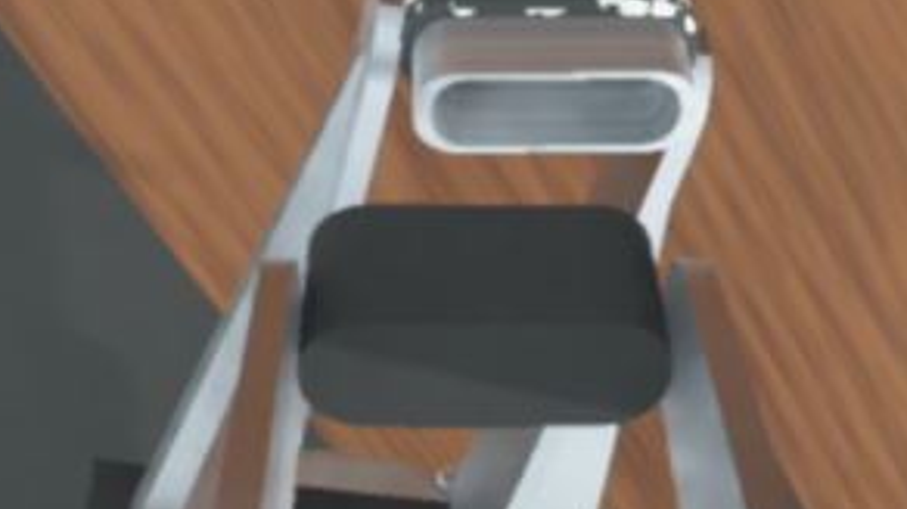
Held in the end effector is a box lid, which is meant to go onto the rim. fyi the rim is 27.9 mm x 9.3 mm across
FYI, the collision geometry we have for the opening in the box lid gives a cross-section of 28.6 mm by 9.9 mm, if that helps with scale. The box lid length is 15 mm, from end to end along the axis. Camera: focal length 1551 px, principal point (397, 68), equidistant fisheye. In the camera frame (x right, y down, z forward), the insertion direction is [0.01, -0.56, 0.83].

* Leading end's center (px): (480, 254)
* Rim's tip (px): (556, 113)
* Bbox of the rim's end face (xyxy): [413, 73, 697, 151]
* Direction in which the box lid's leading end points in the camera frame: [0.01, -0.56, 0.83]
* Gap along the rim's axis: 17.5 mm
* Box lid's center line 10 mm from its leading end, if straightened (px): (483, 332)
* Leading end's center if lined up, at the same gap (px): (570, 228)
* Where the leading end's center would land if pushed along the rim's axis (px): (474, 137)
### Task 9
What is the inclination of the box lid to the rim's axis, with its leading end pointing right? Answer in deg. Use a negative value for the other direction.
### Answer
0.0
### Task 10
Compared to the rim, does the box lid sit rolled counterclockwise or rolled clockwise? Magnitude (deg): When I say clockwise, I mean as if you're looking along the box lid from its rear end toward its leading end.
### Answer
Clockwise, 0.9°
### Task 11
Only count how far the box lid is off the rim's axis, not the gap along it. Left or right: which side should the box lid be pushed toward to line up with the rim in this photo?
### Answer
right
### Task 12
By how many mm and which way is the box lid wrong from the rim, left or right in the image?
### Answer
8.2 mm left
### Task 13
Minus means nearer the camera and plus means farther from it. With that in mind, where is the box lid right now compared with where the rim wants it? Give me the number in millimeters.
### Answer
+2.1 mm
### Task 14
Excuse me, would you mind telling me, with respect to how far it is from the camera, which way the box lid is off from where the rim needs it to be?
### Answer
Too far from the camera
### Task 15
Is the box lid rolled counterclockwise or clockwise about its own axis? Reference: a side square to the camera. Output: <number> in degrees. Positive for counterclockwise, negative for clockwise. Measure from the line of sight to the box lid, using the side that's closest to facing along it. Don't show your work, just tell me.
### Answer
-3.7
